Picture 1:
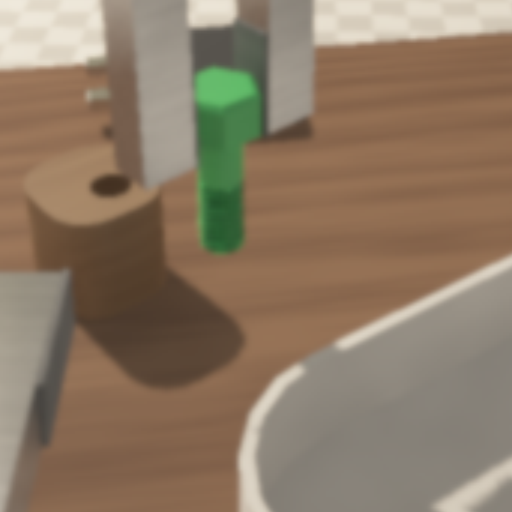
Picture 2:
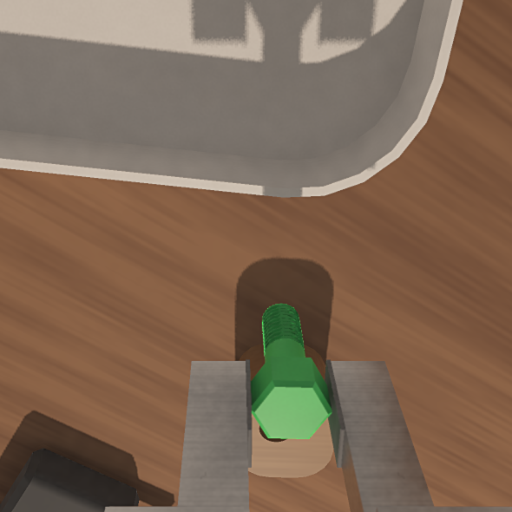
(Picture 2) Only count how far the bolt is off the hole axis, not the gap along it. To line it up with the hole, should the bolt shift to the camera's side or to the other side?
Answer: the other side
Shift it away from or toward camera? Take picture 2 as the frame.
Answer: Away
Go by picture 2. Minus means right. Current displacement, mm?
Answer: -4.0 mm
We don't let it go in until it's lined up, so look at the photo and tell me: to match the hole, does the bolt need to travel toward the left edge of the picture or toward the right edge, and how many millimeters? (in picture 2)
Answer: Toward the left edge, 4.0 mm
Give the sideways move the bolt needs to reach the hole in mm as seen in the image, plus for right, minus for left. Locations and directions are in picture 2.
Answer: -4.0 mm
